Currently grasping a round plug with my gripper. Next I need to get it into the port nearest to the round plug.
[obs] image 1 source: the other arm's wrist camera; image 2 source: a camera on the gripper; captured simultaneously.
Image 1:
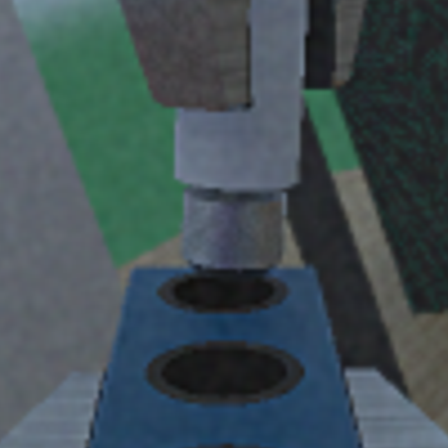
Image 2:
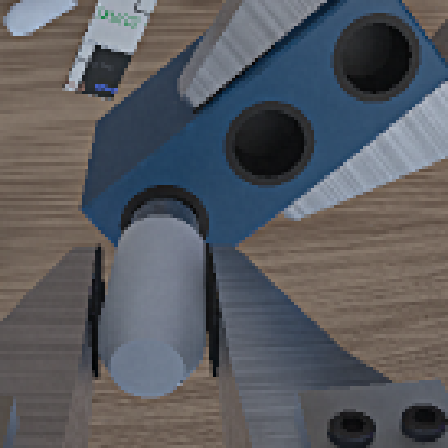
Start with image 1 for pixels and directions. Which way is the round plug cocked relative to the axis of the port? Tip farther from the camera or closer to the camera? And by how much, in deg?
Closer, 3°
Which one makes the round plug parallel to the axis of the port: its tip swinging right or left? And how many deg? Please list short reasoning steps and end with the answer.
Tip at (231, 270)
20 mm back along its center line: (237, 136)
If it were straight, that would be at (230, 137)
The difference has a component of 7.5 px right
At about 6.96 px/mm, that's 7.5 / 6.96 = 1.1 mm
Its back end leans asin(1.1 / 20) = 3° that way, so its tip points left
So: Right, 3°
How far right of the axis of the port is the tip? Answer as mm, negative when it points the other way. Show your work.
Tip at (231, 270), port at (223, 290)
Gap along the axis ≈ 3.6 mm
Pushed straight in, it lands at (231, 293)
Its miss has a component of 8.3 px right
Scale that way ≈ 6.71 px/mm
Offset = 8.3 / 6.71 = 1.2 mm
So: +1.2
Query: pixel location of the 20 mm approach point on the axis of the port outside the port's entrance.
(222, 160)
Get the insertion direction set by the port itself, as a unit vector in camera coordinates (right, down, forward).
[0.01, 0.98, 0.20]
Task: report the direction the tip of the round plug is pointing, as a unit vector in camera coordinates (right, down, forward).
[-0.04, 0.99, 0.15]
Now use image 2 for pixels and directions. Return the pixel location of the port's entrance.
(164, 225)
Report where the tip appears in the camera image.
(164, 226)
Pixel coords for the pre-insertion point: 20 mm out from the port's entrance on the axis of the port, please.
(166, 268)
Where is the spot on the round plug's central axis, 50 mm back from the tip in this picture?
(148, 357)
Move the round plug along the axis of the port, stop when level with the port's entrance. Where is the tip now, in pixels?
(164, 219)
